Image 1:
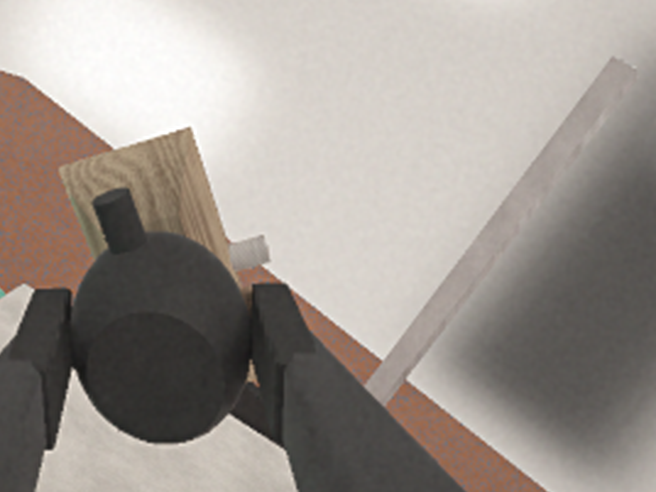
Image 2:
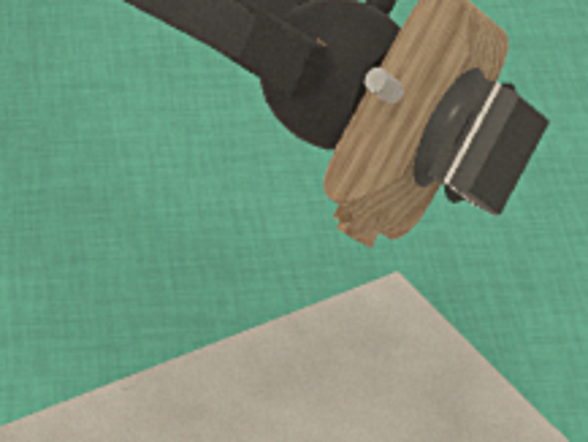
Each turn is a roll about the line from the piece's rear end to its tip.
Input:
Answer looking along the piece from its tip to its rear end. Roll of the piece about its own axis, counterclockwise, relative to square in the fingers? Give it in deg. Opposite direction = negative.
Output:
-17
